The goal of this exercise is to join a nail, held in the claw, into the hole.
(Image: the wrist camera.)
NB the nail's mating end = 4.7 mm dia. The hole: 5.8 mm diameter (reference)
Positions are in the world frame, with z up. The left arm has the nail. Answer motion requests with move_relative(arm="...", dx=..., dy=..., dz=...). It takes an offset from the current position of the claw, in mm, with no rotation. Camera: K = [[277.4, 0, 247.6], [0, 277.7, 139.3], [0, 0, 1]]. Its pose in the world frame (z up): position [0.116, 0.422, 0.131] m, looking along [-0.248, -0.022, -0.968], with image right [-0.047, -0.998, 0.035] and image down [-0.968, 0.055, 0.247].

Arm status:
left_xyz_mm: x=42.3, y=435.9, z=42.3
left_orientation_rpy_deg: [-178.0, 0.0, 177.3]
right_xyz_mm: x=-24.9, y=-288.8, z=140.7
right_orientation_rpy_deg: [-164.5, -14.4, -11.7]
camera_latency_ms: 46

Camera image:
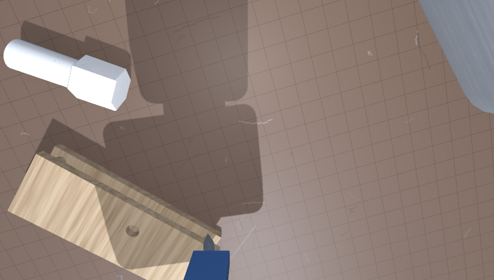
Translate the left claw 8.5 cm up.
move_relative(arm="left", dx=0.0, dy=0.0, dz=85.0)

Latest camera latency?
46 ms
